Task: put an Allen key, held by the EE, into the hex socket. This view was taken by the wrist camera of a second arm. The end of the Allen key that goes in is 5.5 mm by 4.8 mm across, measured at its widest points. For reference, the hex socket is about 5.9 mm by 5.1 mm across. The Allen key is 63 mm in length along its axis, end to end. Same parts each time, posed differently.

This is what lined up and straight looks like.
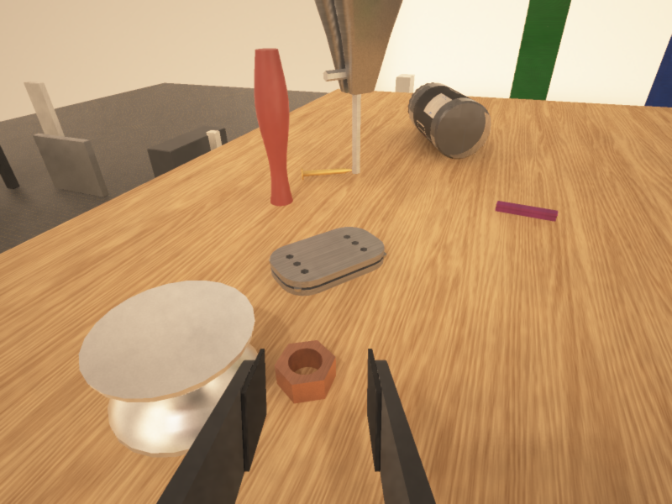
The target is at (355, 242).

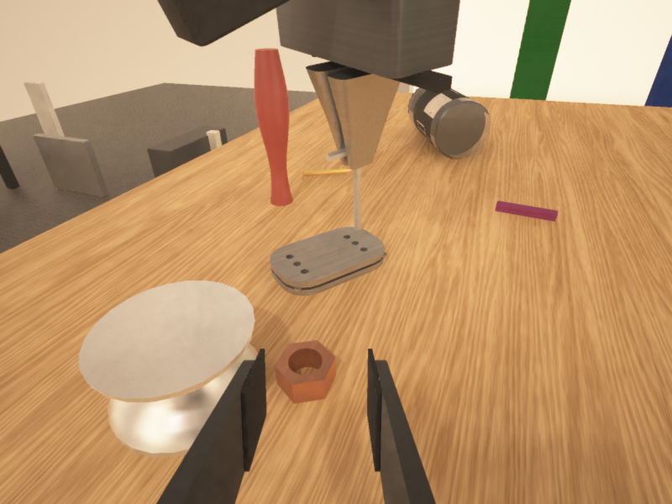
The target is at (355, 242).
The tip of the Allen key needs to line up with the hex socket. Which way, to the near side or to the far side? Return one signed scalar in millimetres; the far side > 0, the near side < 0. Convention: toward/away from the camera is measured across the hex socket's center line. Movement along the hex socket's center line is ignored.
-1.2
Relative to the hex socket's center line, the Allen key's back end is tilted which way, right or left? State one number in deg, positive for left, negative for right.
+2
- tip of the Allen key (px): (357, 228)

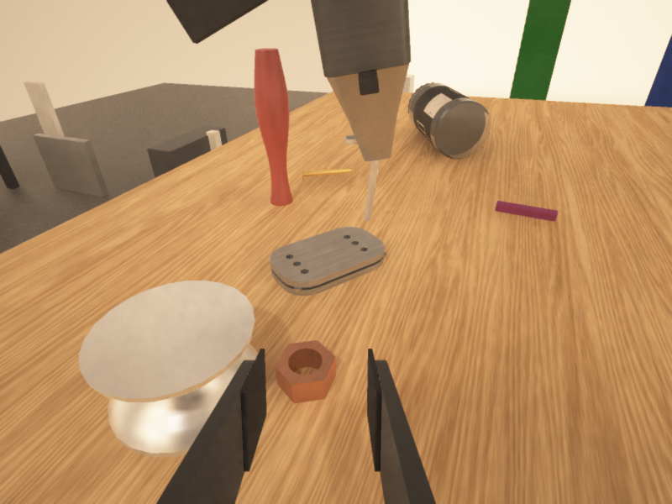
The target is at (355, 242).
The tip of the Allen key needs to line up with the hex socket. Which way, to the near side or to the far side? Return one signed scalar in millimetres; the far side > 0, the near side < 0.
-7.4
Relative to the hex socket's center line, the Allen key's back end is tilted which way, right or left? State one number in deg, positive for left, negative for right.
-5
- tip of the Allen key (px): (367, 219)

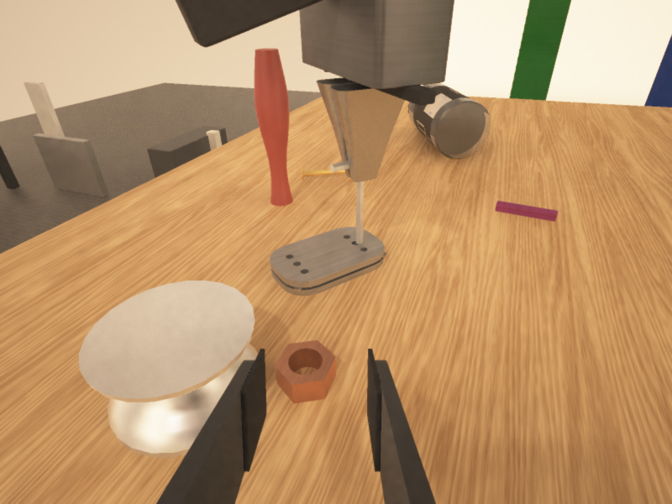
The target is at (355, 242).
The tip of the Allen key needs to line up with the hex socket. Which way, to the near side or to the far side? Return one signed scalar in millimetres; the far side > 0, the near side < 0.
+1.3
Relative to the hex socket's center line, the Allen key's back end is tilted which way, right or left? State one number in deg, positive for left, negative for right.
0
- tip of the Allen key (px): (359, 242)

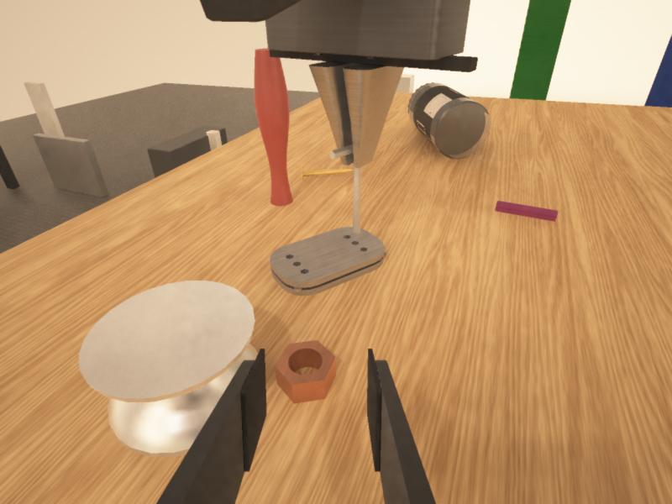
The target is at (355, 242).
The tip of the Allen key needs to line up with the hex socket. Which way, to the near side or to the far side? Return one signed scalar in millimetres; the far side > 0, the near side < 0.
+3.7
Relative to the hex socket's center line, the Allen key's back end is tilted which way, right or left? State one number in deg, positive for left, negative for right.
0
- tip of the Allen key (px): (356, 231)

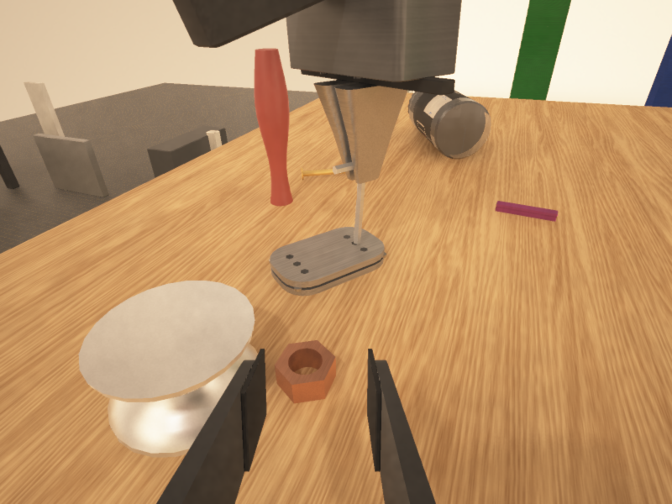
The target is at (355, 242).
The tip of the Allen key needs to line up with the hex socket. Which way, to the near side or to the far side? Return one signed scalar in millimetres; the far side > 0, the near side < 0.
+1.9
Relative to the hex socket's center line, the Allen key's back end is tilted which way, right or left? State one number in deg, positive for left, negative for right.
-3
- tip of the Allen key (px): (357, 242)

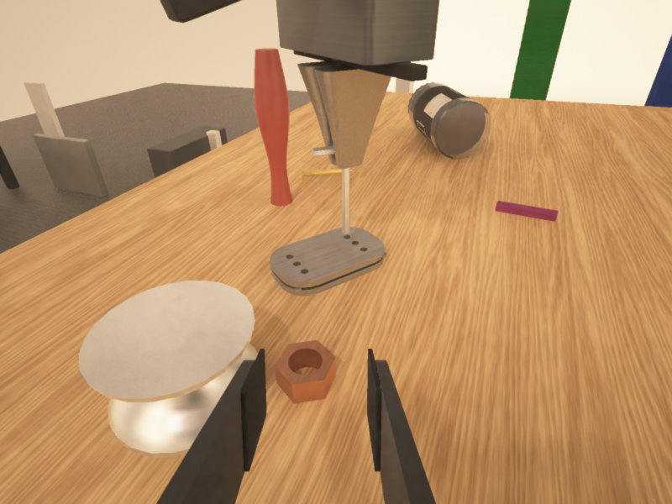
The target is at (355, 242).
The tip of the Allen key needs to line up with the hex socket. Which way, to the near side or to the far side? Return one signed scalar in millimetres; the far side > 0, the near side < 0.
+4.0
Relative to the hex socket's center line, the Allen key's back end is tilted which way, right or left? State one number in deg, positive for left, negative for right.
0
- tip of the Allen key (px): (345, 232)

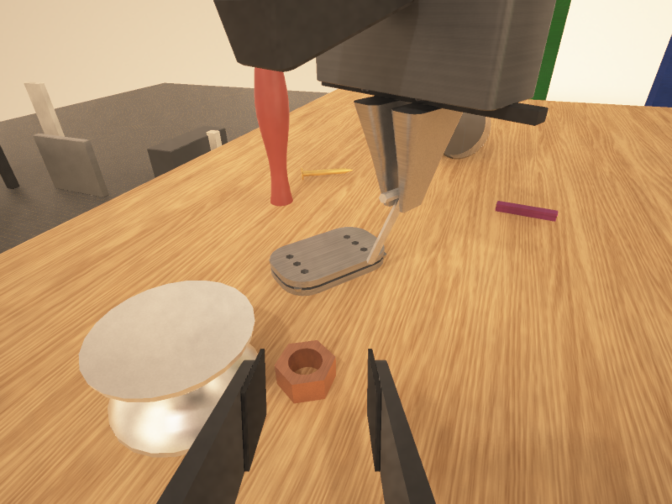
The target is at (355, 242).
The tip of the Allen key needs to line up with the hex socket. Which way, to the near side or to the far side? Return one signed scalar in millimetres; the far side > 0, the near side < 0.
+25.8
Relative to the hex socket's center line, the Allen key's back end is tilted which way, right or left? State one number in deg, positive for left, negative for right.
-18
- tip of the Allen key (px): (370, 262)
